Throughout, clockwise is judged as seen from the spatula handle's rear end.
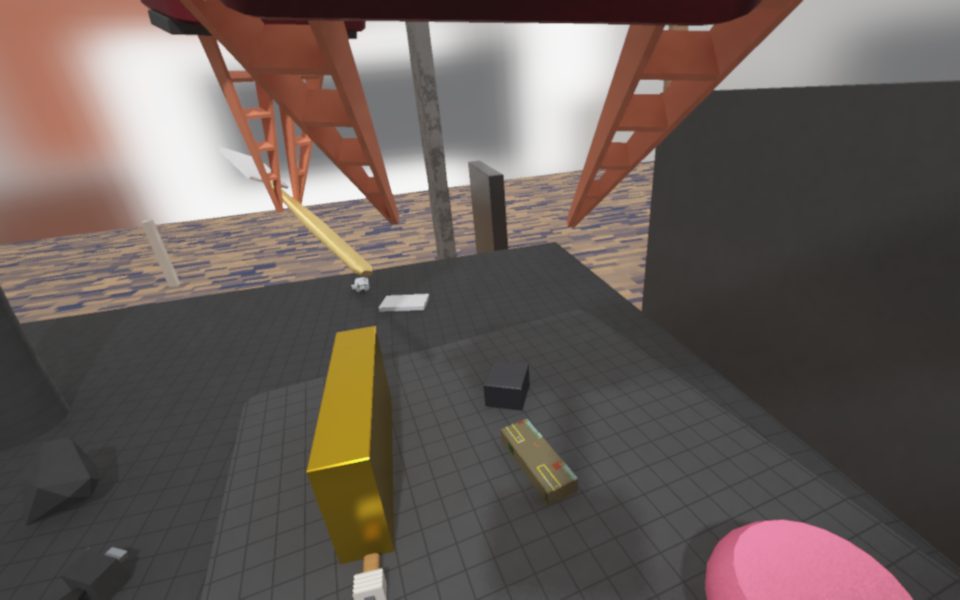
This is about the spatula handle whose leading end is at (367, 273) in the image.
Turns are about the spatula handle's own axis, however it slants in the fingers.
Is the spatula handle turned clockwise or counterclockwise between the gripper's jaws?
Counterclockwise
